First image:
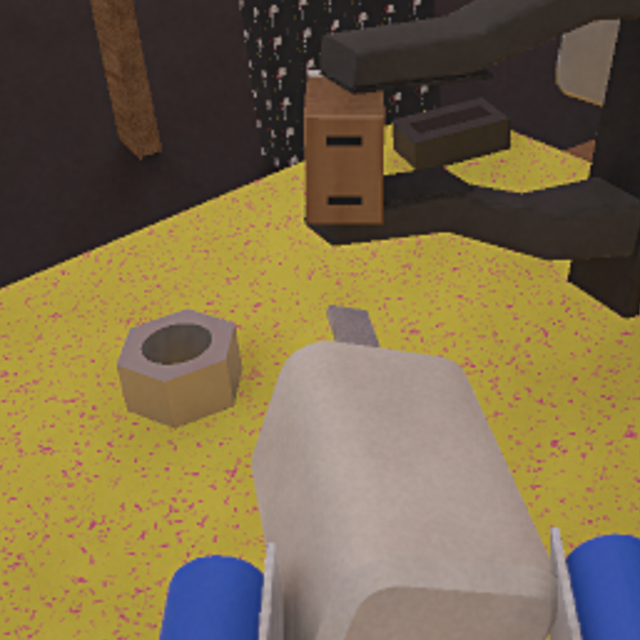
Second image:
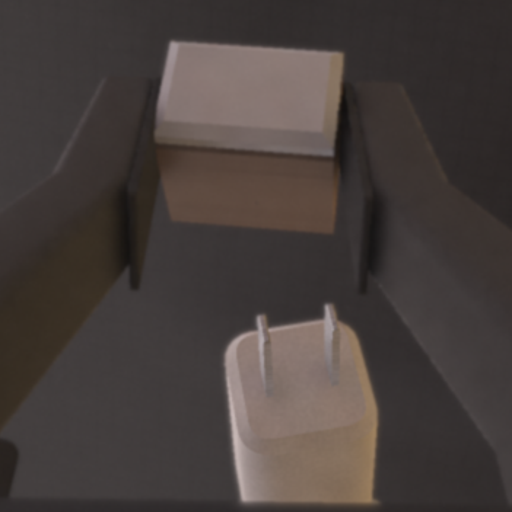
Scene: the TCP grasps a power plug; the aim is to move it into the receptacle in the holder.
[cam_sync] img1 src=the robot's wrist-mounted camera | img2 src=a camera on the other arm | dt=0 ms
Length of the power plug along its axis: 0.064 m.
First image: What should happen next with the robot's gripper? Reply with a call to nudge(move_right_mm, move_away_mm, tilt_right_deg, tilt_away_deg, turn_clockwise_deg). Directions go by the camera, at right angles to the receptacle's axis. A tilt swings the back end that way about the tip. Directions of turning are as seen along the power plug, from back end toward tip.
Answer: nudge(0.9, -4.5, -11, 0, -17)
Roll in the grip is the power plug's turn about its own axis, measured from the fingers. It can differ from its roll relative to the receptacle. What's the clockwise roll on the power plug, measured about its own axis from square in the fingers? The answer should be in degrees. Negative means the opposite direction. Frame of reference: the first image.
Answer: 21
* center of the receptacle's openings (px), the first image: [344, 171]
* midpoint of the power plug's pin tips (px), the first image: [334, 343]
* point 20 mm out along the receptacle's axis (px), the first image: [343, 222]
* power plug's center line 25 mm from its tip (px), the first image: [366, 445]
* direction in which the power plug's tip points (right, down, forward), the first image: [-0.21, -0.49, 0.84]
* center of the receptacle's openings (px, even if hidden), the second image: [258, 182]
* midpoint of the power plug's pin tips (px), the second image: [298, 322]
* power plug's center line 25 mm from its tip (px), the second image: [299, 396]
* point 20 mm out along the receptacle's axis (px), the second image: [265, 246]
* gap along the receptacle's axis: 51.0 mm
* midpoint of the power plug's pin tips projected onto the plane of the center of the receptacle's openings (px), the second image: [289, 178]
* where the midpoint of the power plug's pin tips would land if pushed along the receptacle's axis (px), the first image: [338, 192]
